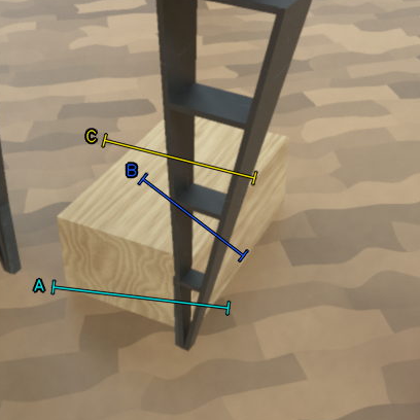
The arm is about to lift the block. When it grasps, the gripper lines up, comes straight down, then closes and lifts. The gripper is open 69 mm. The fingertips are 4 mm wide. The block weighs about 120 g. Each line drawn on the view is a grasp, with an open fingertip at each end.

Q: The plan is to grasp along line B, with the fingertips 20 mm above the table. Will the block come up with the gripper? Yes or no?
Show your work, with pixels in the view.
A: Open fingertips: [142, 179] and [243, 255]
Way in: a finger hits the block at [137, 148].
Answer: No
